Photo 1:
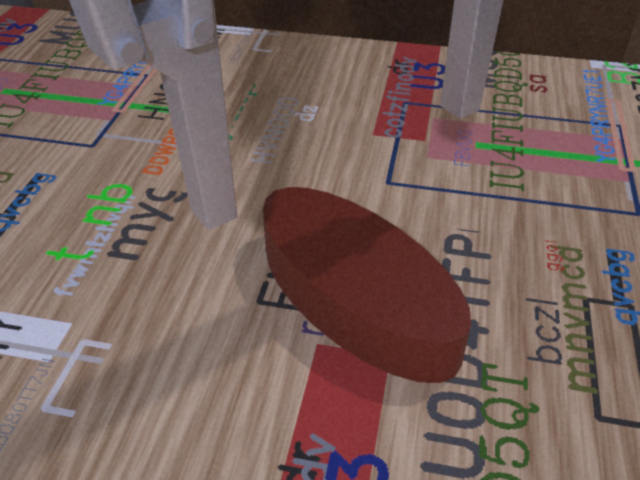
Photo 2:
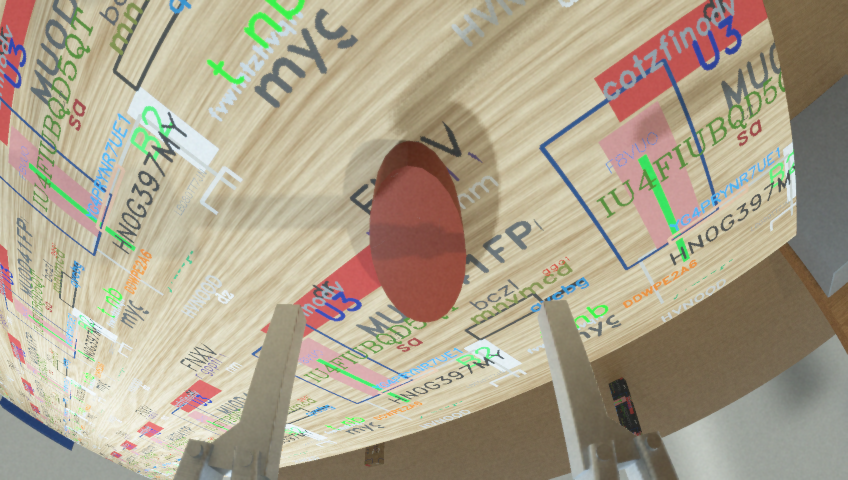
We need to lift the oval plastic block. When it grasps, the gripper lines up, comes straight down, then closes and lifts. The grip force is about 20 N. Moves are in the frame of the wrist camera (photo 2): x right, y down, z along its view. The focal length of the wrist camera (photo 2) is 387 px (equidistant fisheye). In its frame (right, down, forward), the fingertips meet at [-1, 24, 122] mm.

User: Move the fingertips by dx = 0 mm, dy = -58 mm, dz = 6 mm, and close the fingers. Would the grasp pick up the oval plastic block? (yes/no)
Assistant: no

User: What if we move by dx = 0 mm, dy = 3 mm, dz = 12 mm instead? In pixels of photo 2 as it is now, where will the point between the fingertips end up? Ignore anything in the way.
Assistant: [422, 315]

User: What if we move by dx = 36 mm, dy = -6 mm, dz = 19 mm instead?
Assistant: [517, 287]
